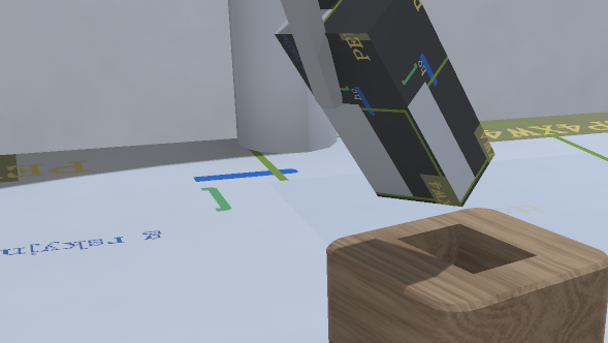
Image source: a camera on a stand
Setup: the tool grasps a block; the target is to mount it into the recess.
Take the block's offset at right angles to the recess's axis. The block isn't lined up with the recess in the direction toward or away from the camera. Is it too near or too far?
Too near
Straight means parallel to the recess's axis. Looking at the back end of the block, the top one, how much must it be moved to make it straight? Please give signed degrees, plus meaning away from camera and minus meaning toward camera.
+26°
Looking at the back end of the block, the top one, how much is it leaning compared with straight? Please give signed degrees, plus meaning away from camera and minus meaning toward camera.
-26°
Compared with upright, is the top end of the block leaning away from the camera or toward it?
toward
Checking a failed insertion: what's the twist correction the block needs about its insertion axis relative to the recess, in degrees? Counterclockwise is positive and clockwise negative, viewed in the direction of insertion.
-16°
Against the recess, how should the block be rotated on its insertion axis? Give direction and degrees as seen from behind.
Clockwise 16°
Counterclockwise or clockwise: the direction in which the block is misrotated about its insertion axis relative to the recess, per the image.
counterclockwise
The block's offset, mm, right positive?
-7 mm
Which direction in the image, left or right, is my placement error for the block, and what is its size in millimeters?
Left, 7 mm
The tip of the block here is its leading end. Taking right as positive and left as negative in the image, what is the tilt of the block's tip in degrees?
24°
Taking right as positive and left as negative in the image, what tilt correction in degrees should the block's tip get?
-24°
